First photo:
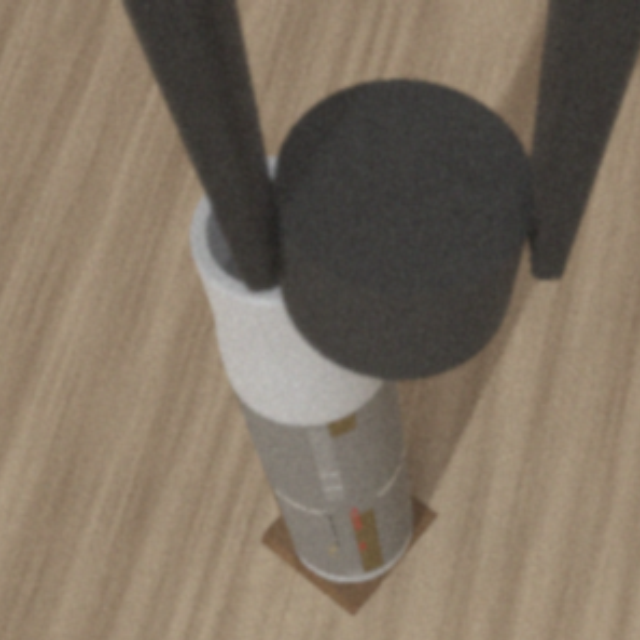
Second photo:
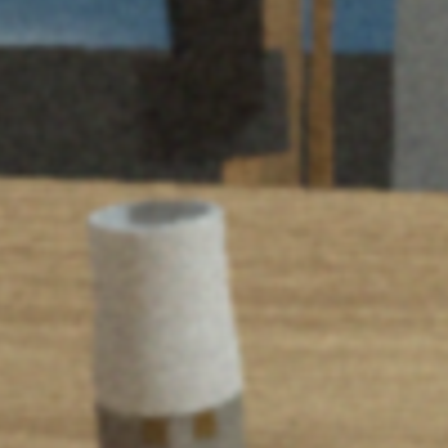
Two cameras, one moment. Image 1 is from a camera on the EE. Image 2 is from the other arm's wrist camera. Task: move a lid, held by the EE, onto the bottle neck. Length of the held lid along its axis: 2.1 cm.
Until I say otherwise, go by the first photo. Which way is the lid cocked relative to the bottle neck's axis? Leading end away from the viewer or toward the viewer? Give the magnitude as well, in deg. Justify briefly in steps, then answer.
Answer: Leading end at x=395, y=278
20 mm back along its center line: x=404, y=188
If it were straight, that would be at x=386, y=188
The difference has a component of 2.9 px toward the viewer
At about 6.71 px/mm, that's 2.9 / 6.71 = 0.4 mm
Its tail end leans asin(0.4 / 20) = 1° that way, so its leading end points away from the viewer
So: 1° away
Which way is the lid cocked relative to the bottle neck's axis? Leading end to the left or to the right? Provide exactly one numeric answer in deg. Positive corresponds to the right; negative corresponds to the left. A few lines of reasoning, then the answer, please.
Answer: Leading end at x=395, y=278
20 mm back along its center line: x=404, y=188
If it were straight, that would be at x=386, y=188
The difference has a component of 17.8 px to the right
At about 8.11 px/mm, that's 17.8 / 8.11 = 2.2 mm
Its tail end leans asin(2.2 / 20) = 6° that way, so its leading end points to the left
So: -6
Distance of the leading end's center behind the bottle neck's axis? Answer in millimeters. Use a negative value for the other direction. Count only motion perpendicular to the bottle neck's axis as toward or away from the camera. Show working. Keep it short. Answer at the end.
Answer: The first photo: leading end at x=395, y=278, bottle neck at x=278, y=226
The second photo: leading end at x=214, y=155, bottle neck at x=154, y=213
Let g be the gap along the axis, d the offset away from the first photo's camera, and s the offset to the right in the first photo
s ≈ 15.3 mm
In the first photo it looks -10.5 mm out along the axis: 0.59 g + 0.8 d - 0.06 s = -10.5
In the second photo it looks 10.9 mm out along the axis: 0.98 g - 0.05 d + 0.21 s = 10.9
Solving: g = 7.0 mm, d = -17.1 mm
So: -17.1
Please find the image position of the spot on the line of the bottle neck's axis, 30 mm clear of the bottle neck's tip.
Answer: x=243, y=84
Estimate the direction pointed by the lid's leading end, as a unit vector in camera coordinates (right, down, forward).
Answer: [-0.06, 0.38, 0.92]
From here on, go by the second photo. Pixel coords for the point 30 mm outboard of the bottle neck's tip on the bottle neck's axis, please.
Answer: x=142, y=61
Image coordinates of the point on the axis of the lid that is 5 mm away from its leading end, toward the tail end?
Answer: x=213, y=131
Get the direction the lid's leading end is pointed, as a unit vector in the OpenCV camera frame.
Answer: [0.08, 1.00, 0.03]
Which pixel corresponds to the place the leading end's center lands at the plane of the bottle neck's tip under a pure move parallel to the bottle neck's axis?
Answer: x=217, y=188
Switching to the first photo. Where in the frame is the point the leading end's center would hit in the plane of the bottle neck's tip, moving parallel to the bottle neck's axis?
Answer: x=398, y=305
